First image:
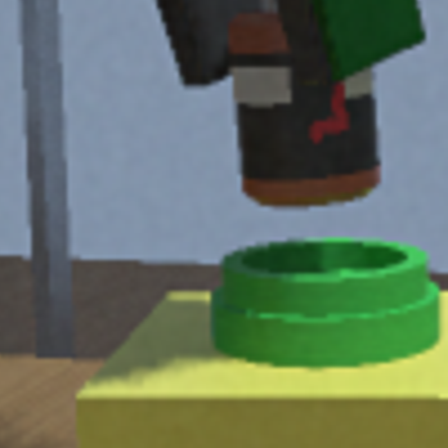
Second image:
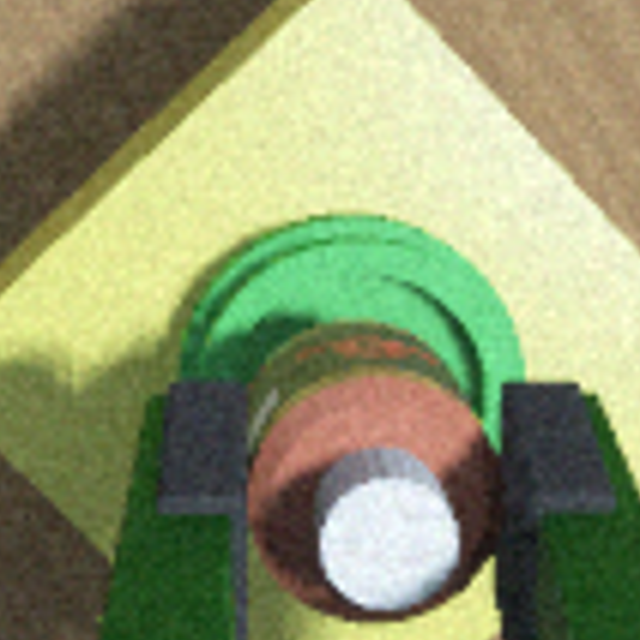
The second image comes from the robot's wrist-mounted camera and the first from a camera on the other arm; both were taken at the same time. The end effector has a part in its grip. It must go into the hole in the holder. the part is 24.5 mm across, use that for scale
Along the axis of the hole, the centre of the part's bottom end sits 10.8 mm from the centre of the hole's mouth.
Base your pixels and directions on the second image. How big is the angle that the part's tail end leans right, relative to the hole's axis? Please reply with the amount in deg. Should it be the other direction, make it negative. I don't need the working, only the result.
-1
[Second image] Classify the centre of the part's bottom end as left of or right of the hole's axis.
left
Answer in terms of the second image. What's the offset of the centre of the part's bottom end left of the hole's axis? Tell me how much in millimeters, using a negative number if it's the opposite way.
2
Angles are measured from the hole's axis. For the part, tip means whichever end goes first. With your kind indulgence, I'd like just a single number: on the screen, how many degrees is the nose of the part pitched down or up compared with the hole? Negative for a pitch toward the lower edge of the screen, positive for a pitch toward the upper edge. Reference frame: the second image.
+3°
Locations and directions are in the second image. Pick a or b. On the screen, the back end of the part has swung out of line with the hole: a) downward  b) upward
a
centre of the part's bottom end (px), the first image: (312, 196)
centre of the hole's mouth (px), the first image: (324, 257)
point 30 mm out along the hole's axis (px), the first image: (319, 88)
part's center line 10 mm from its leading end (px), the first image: (308, 140)
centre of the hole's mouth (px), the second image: (358, 400)
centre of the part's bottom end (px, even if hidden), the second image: (353, 425)
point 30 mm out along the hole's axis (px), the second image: (388, 451)
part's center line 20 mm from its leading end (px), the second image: (367, 472)
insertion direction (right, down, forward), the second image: [-0.06, -0.17, 0.98]
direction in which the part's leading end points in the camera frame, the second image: [-0.04, -0.22, 0.97]
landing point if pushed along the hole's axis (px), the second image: (344, 408)
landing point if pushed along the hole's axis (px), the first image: (314, 257)
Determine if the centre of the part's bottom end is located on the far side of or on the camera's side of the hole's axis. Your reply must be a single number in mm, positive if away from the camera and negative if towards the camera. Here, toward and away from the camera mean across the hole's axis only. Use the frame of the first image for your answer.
1
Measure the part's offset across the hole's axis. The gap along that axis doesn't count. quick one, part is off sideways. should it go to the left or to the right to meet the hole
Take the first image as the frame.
to the right
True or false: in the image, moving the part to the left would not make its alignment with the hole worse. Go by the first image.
False
